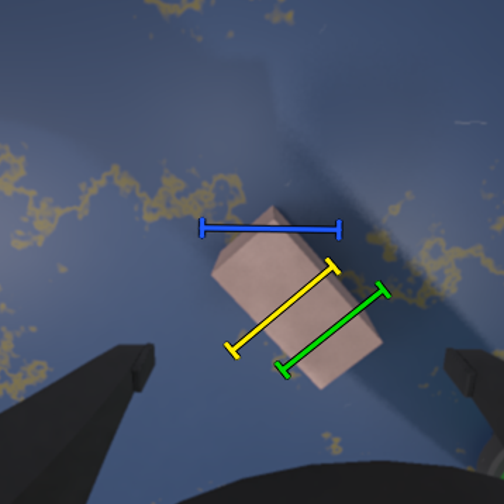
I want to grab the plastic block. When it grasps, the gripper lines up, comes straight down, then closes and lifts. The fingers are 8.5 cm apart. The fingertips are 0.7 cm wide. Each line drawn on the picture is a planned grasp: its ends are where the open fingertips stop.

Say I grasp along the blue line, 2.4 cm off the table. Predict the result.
It slips out as the fingers close.
